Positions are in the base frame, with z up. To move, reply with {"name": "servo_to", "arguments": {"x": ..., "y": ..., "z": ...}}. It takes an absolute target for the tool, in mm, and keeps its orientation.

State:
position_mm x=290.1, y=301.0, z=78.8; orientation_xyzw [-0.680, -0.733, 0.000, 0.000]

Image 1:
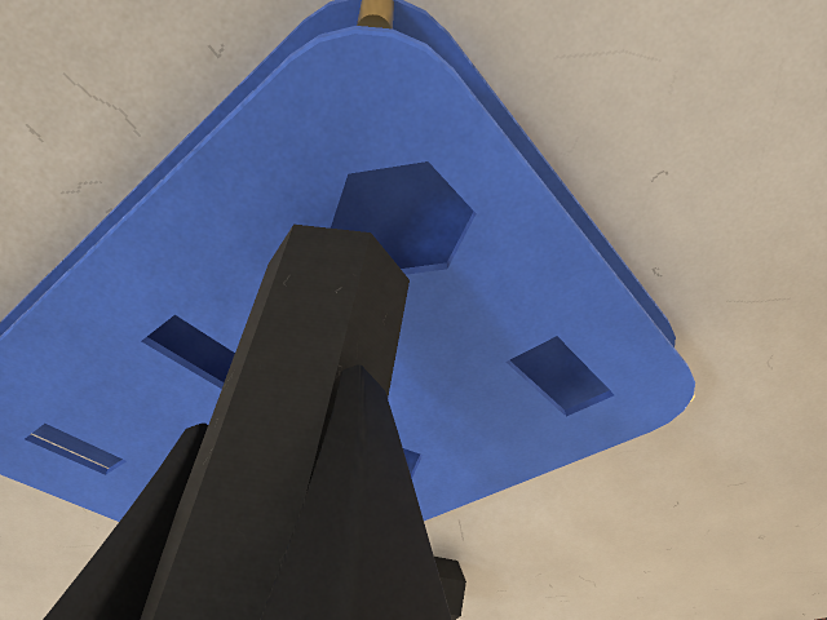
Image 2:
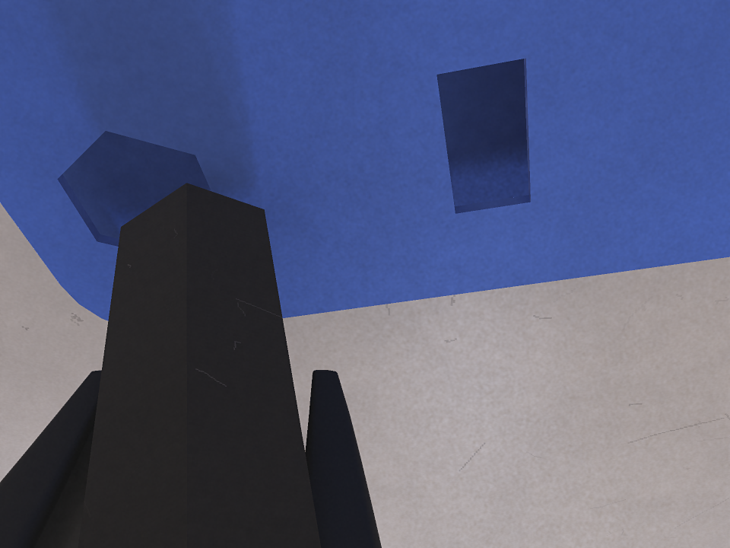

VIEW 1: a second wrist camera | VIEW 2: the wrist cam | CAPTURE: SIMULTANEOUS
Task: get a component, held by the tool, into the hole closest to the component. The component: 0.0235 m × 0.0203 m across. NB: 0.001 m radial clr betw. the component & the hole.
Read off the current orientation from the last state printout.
[-0.680, -0.733, 0.000, 0.000]

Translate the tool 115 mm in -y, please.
{"name": "servo_to", "arguments": {"x": 290.1, "y": 186.0, "z": 78.8}}
